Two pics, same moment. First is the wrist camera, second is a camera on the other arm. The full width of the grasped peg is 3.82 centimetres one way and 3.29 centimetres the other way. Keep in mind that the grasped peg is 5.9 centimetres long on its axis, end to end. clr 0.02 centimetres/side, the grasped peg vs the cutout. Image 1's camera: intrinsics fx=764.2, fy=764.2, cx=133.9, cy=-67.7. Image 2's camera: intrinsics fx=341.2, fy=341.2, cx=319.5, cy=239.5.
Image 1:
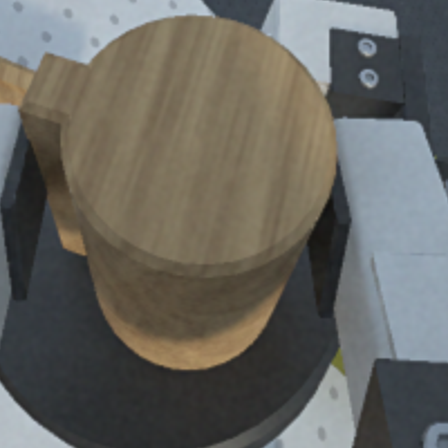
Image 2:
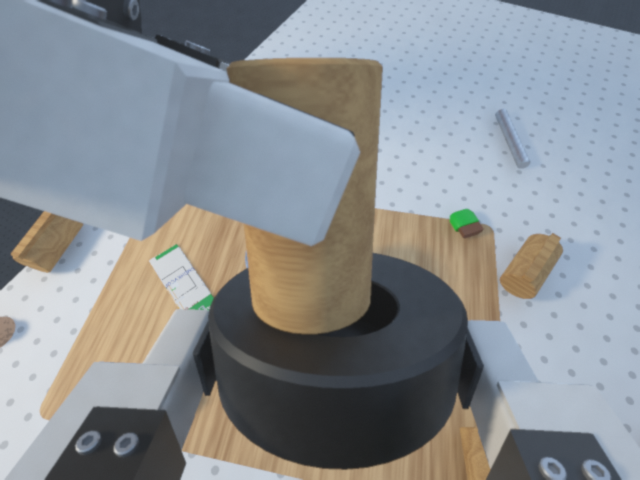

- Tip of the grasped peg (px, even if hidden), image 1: (185, 266)
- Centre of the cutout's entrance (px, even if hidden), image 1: (183, 224)
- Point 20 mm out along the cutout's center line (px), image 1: (177, 185)
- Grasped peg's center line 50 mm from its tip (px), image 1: (195, 158)
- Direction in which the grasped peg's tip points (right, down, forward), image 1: [0.03, 0.62, 0.78]
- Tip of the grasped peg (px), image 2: (311, 298)
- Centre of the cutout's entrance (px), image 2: (338, 301)
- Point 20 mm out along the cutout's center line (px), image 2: (339, 235)
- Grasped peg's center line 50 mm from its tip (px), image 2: (306, 110)
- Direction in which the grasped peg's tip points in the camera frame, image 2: [0.01, 0.91, 0.41]
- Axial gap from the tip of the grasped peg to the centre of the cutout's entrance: 1.3 mm
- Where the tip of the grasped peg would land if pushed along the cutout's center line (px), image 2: (311, 302)
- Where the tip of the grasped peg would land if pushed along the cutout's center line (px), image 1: (185, 268)
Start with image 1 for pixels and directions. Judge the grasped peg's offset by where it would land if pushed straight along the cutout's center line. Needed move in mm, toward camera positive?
-7.8 mm
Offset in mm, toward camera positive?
7.8 mm
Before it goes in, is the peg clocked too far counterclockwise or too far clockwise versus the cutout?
clockwise
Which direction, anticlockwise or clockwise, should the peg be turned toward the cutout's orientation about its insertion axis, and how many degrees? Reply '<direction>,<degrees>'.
anticlockwise,16
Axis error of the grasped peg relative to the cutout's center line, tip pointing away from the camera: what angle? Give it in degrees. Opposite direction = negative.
+1
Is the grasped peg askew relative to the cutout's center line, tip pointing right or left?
Left
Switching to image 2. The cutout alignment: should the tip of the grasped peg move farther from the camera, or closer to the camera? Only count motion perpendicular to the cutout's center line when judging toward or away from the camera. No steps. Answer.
Farther
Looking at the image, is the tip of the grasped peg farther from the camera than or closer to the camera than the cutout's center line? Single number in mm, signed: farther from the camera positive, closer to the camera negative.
-0.7
